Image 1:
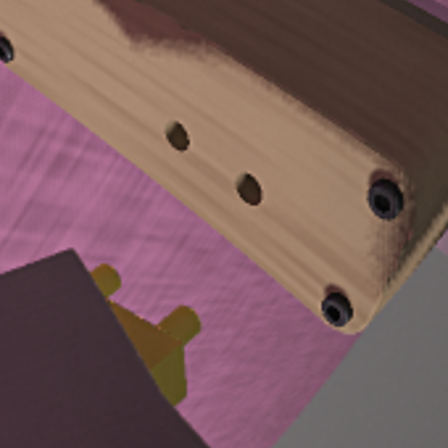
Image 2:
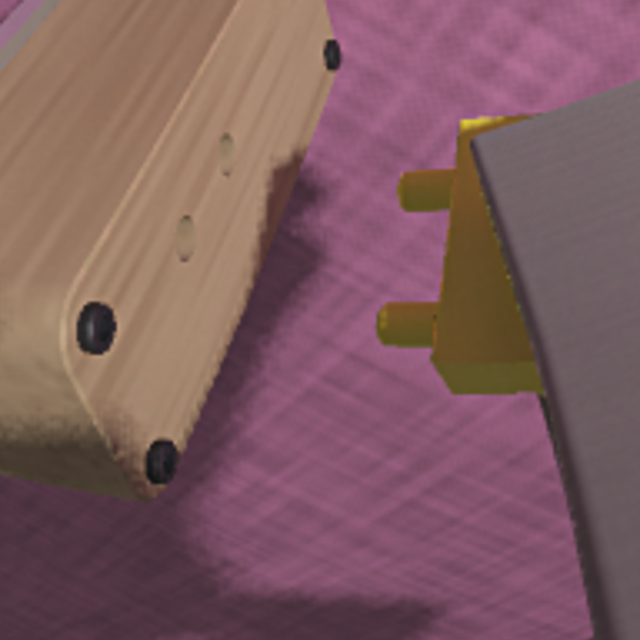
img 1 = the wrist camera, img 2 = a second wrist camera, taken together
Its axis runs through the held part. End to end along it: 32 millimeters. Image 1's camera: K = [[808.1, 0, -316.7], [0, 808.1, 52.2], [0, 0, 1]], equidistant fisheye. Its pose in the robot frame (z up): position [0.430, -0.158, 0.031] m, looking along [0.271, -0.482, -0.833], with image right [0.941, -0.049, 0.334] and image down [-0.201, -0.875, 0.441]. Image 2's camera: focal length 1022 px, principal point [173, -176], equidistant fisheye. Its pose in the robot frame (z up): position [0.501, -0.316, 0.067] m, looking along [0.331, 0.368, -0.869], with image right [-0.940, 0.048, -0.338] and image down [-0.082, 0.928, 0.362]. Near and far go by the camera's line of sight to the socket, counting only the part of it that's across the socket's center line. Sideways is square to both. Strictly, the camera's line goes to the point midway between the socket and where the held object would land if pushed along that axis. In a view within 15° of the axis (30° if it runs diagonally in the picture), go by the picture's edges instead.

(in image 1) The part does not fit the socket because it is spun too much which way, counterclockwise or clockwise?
counterclockwise
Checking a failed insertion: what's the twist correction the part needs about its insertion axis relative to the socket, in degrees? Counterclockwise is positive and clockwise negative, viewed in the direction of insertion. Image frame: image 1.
-19°
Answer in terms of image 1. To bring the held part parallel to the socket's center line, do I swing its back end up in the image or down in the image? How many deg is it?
up, 3 deg
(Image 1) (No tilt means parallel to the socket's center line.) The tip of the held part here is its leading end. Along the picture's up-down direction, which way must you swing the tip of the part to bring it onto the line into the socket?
Downward
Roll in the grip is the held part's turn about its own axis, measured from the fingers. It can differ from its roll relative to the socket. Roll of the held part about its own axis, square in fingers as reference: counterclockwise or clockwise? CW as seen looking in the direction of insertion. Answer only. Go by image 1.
counterclockwise
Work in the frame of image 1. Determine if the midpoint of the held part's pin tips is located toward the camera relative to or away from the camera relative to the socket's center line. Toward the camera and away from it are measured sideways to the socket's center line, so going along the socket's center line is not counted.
toward
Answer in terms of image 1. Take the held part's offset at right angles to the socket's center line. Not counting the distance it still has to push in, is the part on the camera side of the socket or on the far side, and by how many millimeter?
On the camera side, 4.7 mm.
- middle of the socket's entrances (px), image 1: [212, 161]
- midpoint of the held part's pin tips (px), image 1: [150, 294]
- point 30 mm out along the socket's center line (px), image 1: [77, 258]
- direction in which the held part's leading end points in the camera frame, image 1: [0.88, -0.44, 0.16]
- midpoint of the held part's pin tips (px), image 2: [392, 256]
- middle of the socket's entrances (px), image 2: [207, 195]
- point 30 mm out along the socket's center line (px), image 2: [446, 190]
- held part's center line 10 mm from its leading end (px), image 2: [483, 253]
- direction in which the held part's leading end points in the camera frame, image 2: [-0.88, 0.16, 0.45]
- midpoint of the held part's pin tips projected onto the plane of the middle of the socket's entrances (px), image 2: [174, 253]
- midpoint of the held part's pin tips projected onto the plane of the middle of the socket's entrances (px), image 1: [263, 204]
